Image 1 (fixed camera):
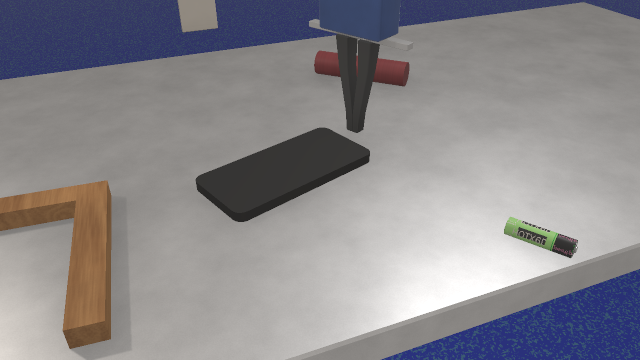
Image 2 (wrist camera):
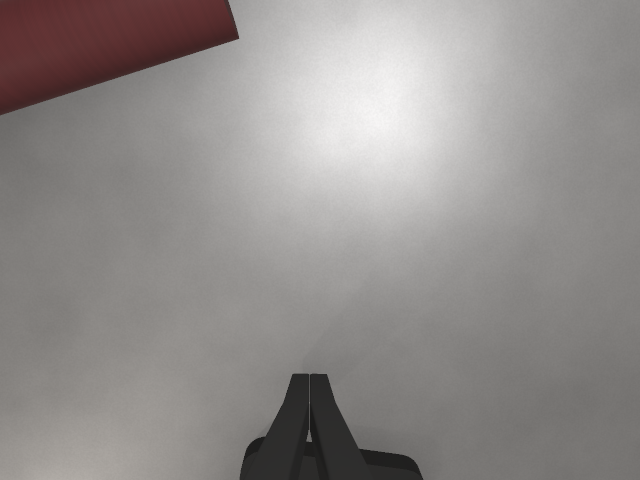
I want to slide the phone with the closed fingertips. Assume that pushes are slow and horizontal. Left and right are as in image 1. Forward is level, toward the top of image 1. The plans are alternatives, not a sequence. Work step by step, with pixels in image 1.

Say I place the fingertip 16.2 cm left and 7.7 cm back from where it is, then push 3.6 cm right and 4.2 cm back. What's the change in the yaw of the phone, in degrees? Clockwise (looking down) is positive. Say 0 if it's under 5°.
Center of mass: (286, 168)
Path: (184, 168) to (216, 194)
Looking along the push, its line passes 7.0 cm right of the center of mass.
Pushing on the right turns it counterclockwise.
Answer: -18

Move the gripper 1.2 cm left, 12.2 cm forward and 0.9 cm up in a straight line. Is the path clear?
Path of the gripper's tip: (355, 129) to (339, 77)
Height above the table: 0.4 cm to 1.3 cm
Nothing is in the way.
Answer: Yes

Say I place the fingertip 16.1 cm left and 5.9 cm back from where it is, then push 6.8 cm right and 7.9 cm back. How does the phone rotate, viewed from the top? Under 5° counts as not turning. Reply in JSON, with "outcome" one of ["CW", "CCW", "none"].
Center of mass: (286, 168)
Path: (189, 158) to (251, 206)
Looking along the push, its line passes 5.8 cm right of the center of mass.
Pushing on the right turns it counterclockwise.
Answer: {"outcome": "CCW"}

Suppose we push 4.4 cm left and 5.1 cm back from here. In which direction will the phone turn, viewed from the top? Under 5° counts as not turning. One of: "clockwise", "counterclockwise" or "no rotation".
Center of mass: (286, 168)
Path: (355, 129) to (312, 154)
The line of the push goes through the center of mass.
That leaves almost no lever to turn it.
Answer: no rotation

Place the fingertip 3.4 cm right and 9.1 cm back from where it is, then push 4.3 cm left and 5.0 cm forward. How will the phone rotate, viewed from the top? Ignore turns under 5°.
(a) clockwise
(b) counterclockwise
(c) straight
Center of mass: (286, 168)
Path: (398, 175) to (348, 149)
Looking along the push, its line passes 6.9 cm right of the center of mass.
Pushing on the right turns it counterclockwise.
Answer: b
